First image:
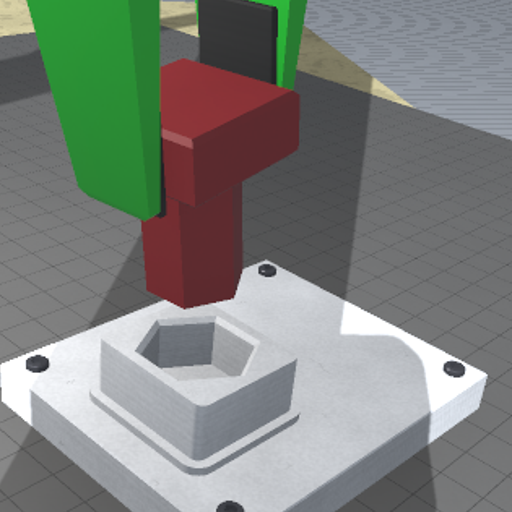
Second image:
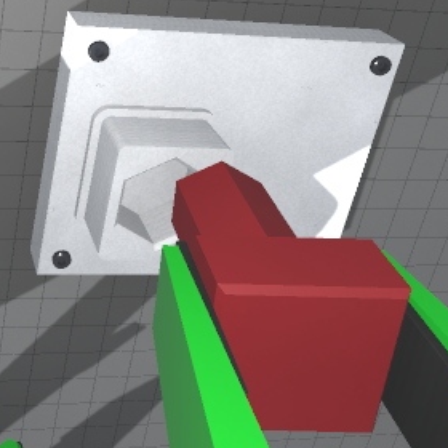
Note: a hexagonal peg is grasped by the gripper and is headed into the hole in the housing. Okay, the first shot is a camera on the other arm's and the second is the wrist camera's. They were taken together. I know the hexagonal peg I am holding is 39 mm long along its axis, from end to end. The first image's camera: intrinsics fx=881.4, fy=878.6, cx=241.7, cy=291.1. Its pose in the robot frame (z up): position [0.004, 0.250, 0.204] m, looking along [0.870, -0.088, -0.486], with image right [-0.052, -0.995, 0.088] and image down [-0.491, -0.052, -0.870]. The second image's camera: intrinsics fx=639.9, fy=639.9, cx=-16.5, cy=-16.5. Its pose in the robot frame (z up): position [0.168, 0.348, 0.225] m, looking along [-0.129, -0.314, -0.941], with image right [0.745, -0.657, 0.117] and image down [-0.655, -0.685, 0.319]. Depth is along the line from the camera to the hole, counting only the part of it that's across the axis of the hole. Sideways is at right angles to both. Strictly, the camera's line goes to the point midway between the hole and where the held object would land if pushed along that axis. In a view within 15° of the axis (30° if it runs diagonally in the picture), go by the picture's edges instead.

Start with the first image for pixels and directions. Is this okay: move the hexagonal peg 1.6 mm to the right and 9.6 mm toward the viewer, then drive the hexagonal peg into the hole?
No. Tilt the hexagonal peg's rear end 5° to the right and 5° away from the viewer, pivoting on its leading end. Turn it 5° clockwise, as seen from its rear end. Then make that move, and guide it straight in.
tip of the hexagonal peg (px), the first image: (195, 280)
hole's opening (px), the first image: (198, 346)
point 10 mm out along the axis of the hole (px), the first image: (202, 301)
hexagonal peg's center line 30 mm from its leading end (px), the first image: (189, 141)
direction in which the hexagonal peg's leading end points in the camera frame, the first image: [0.01, 0.82, 0.57]
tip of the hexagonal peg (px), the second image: (215, 202)
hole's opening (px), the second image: (165, 205)
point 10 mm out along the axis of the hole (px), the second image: (183, 236)
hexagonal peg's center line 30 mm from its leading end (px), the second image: (276, 318)
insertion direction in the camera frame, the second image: [-0.12, -0.32, 0.94]
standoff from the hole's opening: 9.2 mm
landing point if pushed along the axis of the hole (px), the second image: (196, 175)
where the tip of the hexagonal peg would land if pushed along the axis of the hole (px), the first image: (192, 320)
